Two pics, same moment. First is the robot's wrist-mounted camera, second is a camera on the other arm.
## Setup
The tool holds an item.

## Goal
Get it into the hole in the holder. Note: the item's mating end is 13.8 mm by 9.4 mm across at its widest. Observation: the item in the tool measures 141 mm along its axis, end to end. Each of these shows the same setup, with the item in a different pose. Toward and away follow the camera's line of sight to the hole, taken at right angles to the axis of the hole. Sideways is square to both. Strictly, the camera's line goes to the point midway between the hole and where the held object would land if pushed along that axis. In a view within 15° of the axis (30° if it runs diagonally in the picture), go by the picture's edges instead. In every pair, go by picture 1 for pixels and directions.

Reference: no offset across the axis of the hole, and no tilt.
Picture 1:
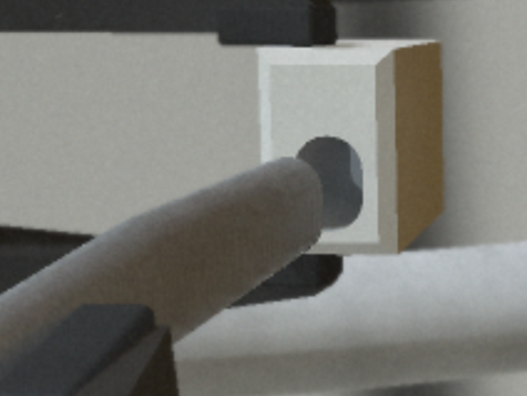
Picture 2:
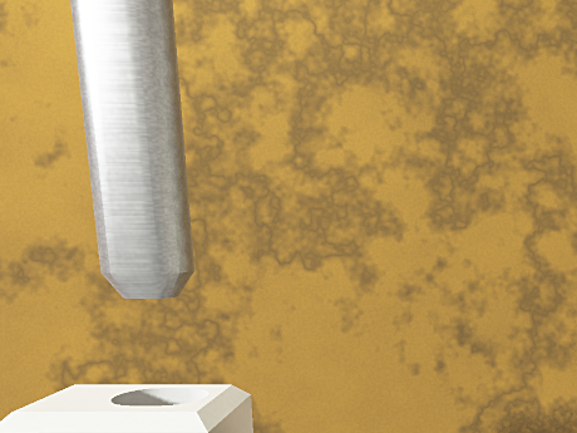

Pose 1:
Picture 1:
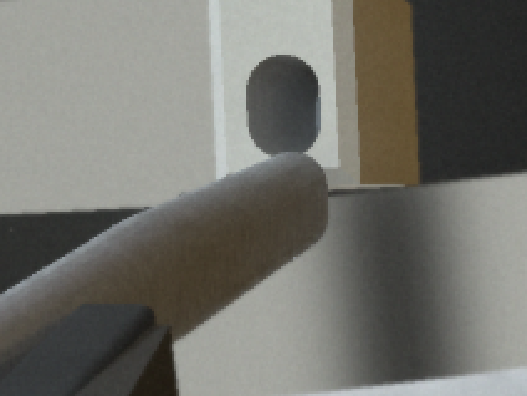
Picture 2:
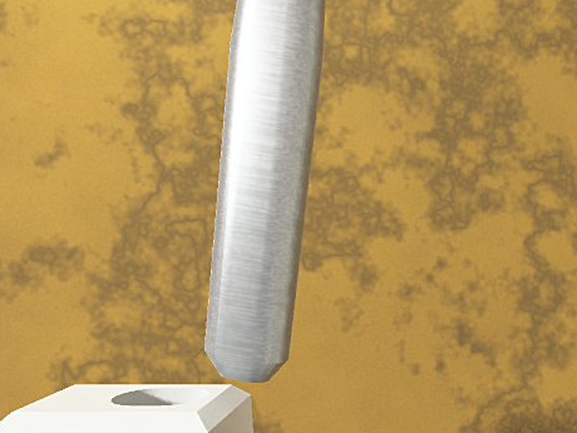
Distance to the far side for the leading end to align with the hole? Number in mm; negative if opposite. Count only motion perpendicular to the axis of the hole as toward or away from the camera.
5.0
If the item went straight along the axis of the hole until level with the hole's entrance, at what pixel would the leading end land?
(308, 196)

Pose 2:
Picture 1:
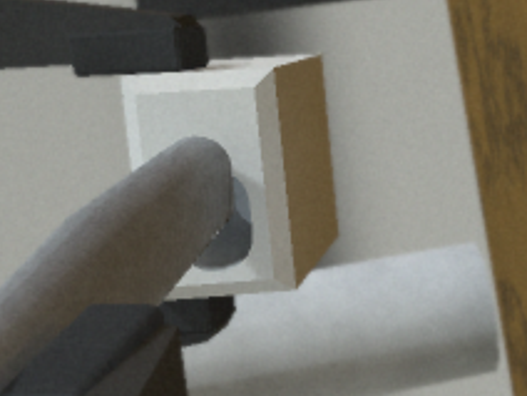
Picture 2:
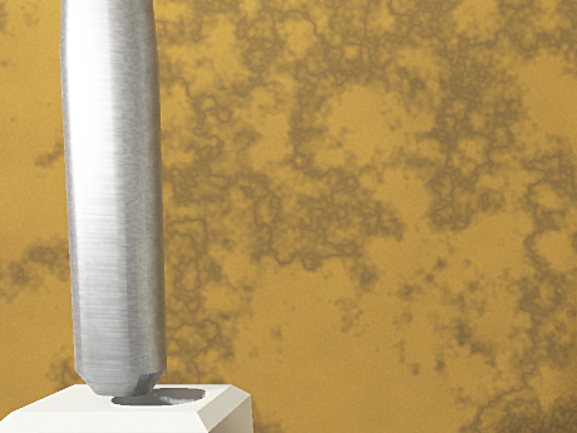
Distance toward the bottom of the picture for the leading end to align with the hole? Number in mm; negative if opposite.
5.9
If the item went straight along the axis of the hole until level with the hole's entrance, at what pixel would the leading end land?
(205, 179)

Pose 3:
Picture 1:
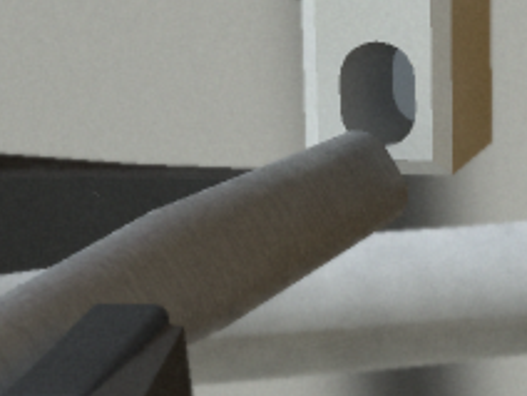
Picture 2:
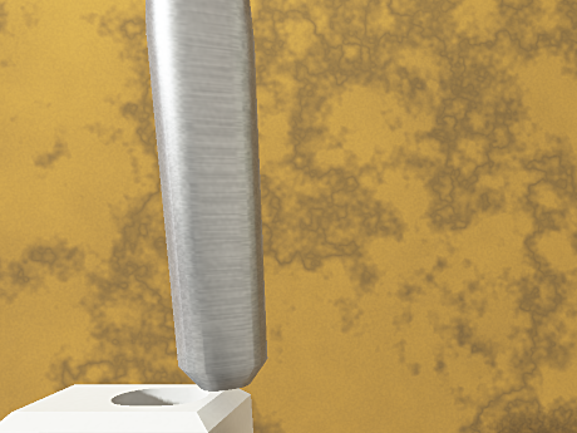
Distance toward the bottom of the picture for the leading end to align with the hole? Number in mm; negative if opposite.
-10.7
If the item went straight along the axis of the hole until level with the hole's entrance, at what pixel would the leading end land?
(381, 170)

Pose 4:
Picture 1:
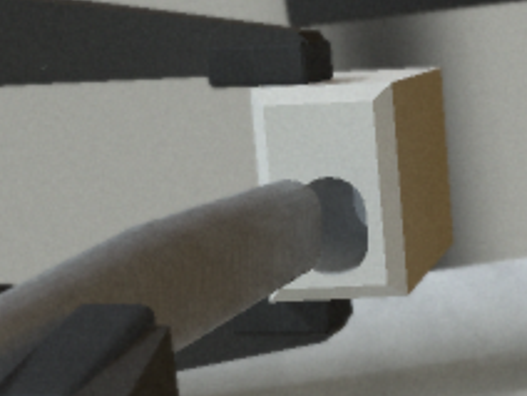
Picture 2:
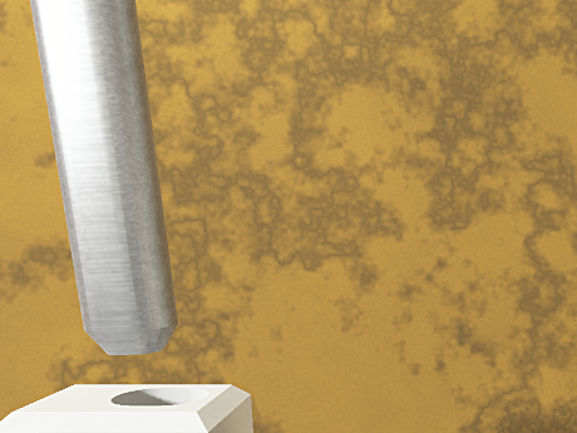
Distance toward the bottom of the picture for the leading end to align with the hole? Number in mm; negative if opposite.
1.8
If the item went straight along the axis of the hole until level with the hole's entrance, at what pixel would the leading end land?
(312, 214)

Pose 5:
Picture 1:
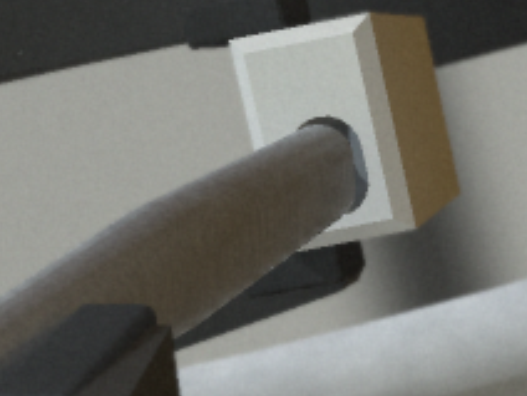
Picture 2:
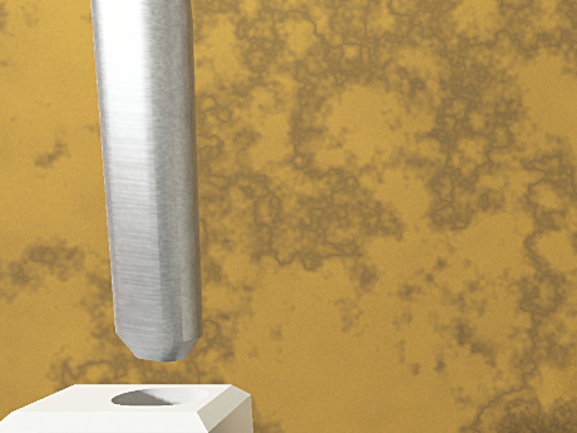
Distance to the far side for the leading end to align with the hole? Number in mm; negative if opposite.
2.1
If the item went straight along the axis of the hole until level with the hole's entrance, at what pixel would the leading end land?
(342, 163)
